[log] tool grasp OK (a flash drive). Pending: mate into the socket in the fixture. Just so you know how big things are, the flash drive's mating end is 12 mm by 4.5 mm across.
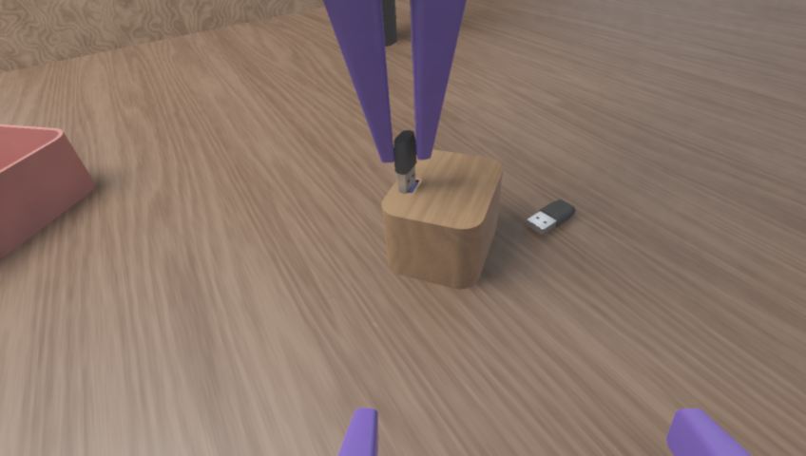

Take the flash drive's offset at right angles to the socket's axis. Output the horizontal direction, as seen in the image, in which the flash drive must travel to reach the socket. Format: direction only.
right
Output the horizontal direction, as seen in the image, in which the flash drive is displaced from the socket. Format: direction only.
left
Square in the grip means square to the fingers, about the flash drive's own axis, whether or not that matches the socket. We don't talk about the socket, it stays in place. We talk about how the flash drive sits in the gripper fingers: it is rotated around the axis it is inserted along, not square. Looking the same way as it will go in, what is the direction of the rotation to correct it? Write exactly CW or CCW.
CCW
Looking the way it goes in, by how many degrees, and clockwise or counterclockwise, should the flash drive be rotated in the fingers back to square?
It should be rotated 30° counterclockwise back to square.
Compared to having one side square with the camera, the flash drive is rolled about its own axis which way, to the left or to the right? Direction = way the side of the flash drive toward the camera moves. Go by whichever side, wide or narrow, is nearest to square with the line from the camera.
left
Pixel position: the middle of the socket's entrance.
(411, 185)
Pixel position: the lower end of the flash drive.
(407, 186)
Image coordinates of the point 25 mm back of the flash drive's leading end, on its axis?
(404, 144)
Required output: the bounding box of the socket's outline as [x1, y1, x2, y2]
[402, 178, 420, 193]
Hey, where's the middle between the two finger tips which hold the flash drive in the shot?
(405, 154)
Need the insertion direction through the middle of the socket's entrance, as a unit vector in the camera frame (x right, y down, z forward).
[0.06, 0.77, 0.63]
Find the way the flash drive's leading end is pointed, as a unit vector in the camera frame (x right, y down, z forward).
[0.06, 0.77, 0.63]
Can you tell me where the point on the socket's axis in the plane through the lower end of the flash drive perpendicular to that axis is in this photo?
(411, 185)
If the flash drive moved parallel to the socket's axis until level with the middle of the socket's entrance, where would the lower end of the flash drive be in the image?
(407, 187)
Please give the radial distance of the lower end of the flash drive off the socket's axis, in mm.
2.2 mm
